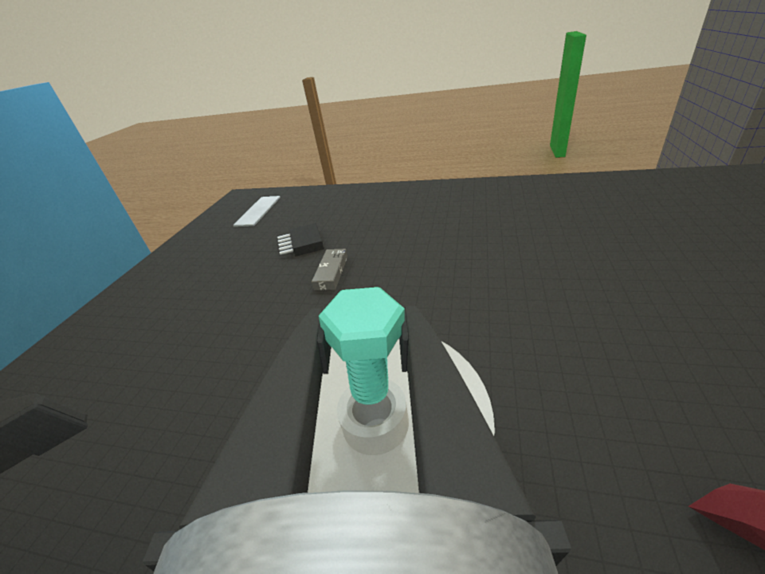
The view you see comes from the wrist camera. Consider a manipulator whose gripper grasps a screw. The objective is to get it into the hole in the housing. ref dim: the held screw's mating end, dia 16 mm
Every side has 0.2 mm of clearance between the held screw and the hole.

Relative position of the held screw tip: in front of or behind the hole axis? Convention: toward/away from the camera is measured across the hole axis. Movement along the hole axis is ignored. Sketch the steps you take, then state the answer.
Bottom at [369, 389], hole at [371, 404]
Gap along the axis ≈ 5.4 mm
Pushed straight in, it lands at [371, 397]
Its miss has a component of 7.4 px away from the viewer
Scale that way ≈ 2.02 px/mm
Offset = 7.4 / 2.02 = 3.7 mm
Answer: behind
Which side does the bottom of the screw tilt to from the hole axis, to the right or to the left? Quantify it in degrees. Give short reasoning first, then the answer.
Bottom at [369, 389]
30 mm back along its center line: [364, 336]
If it were straight, that would be at [357, 336]
The difference has a component of 6.8 px to the right
At about 2.82 px/mm, that's 6.8 / 2.82 = 2.4 mm
Its upper end leans asin(2.4 / 30) = 5° that way, so its bottom points to the left
Answer: left, 5°
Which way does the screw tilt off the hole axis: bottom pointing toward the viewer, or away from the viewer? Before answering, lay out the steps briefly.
If it were straight, the screw would be seen about 39° from end-on
It's seen about 37° from end-on
Its upper end leans 39 - 37 = 2° toward the viewer, so its bottom points away from the viewer
Answer: away
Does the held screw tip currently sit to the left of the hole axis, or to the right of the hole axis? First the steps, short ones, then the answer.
Bottom at [369, 389], hole at [371, 404]
Gap along the axis ≈ 5.4 mm
Pushed straight in, it lands at [371, 397]
Its miss has a component of 2.0 px to the right
Scale that way ≈ 2.45 px/mm
Offset = 2.0 / 2.45 = 0.8 mm
Answer: right
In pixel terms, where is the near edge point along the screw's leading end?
[373, 403]
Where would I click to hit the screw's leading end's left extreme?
[351, 392]
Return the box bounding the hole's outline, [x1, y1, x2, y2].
[351, 388, 391, 423]
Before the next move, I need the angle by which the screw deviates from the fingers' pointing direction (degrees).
91°
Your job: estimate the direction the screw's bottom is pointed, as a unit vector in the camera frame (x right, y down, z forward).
[0.04, 0.78, 0.62]
